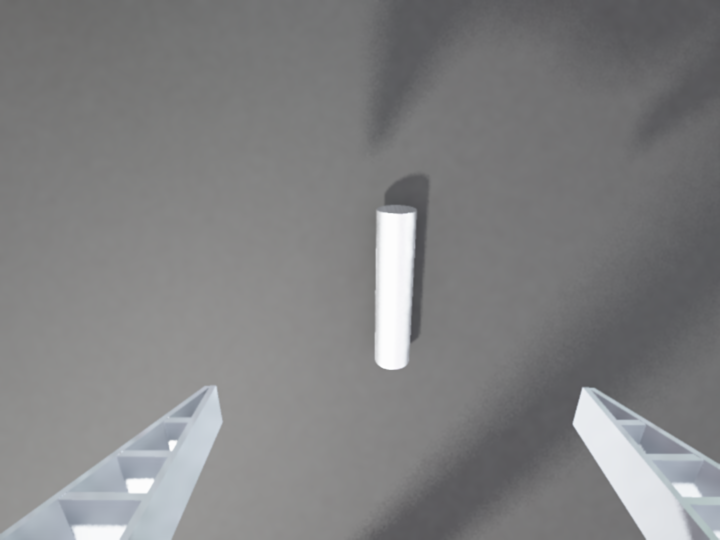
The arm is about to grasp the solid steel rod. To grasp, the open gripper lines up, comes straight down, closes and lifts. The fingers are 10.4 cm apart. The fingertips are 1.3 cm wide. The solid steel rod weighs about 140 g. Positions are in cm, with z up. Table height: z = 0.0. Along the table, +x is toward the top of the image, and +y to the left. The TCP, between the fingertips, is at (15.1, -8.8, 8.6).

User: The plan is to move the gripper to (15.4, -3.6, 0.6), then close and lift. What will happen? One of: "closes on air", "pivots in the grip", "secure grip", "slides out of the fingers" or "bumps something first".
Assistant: bumps something first

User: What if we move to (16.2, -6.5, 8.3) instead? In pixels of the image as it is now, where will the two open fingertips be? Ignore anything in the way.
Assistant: (137, 364) and (500, 366)

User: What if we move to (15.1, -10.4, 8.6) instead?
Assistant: (273, 404) and (632, 406)

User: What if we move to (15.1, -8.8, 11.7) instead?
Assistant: (169, 505) and (652, 509)
